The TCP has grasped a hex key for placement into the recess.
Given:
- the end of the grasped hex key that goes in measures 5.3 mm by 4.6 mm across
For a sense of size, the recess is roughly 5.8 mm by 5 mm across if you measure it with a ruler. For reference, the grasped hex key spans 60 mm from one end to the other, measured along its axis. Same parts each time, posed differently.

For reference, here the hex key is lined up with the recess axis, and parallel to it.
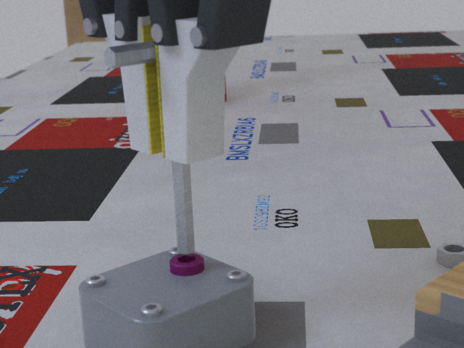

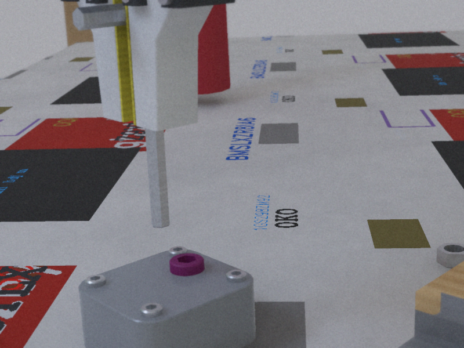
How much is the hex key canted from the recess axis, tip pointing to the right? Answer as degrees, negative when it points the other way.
0
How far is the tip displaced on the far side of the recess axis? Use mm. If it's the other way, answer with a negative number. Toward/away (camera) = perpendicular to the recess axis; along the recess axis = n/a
-4.4
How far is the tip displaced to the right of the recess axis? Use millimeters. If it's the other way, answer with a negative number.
-6.5
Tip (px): [160, 225]
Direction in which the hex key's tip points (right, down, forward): [0.04, 0.96, 0.28]
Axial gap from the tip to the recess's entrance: 12.2 mm

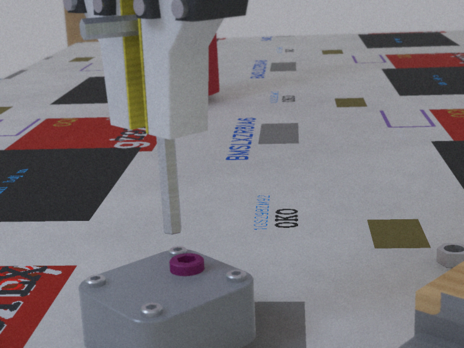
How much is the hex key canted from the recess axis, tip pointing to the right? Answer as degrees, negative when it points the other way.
+1
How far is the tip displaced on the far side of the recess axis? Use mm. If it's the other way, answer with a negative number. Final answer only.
-0.8
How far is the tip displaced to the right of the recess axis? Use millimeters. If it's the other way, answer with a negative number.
-3.3
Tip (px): [173, 232]
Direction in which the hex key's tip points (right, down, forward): [0.06, 0.97, 0.24]
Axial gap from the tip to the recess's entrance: 8.7 mm

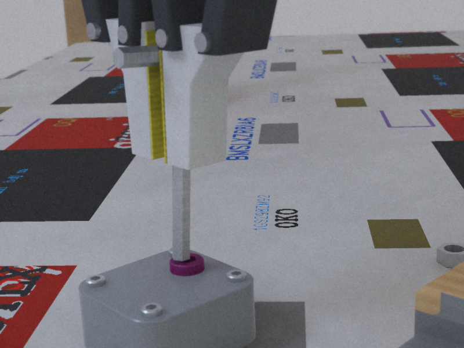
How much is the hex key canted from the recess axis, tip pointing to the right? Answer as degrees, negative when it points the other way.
-4
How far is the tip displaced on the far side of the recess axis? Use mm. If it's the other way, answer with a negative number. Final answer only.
-1.1
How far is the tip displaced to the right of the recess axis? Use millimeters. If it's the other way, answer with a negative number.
-1.6
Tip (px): [180, 258]
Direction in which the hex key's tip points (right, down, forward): [-0.02, 0.97, 0.25]
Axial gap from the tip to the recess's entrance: 0.6 mm

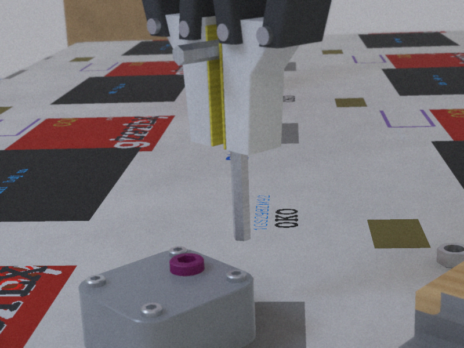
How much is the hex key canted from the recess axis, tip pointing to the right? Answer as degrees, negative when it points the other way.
0
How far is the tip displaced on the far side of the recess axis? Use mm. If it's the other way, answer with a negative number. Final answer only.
+13.3
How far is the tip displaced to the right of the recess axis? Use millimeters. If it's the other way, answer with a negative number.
+16.4
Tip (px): [242, 238]
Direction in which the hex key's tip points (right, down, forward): [0.04, 0.96, 0.28]
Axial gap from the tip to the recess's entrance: 0.2 mm

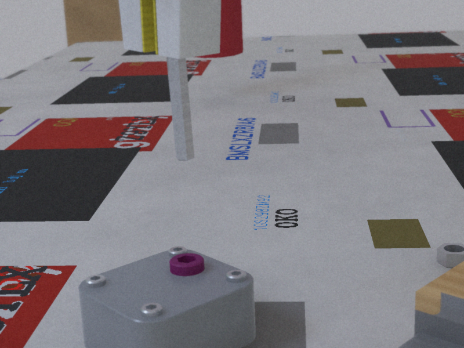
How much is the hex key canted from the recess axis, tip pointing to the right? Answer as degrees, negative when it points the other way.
+2
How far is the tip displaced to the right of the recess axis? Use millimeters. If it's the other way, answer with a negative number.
+1.3
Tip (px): [185, 158]
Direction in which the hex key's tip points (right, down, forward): [0.07, 0.95, 0.31]
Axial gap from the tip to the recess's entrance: 29.3 mm

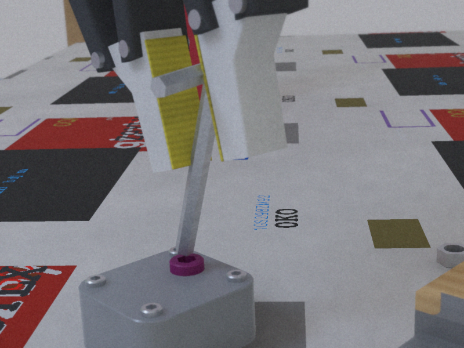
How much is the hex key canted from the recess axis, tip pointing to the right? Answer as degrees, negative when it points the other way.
-11
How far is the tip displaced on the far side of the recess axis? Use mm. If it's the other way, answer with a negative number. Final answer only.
+1.0
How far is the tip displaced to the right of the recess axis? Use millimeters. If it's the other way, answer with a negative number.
-0.6
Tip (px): [184, 251]
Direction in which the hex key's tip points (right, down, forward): [-0.17, 0.83, 0.53]
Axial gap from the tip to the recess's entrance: 2.1 mm

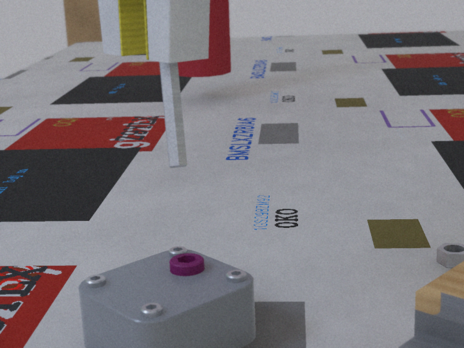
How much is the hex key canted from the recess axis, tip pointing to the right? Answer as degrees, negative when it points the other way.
+2
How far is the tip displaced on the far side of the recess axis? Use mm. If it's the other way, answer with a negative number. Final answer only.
-4.6
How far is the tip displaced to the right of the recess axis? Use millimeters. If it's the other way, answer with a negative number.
-0.8
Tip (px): [178, 167]
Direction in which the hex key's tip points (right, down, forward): [0.10, 0.99, -0.04]
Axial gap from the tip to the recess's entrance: 28.3 mm
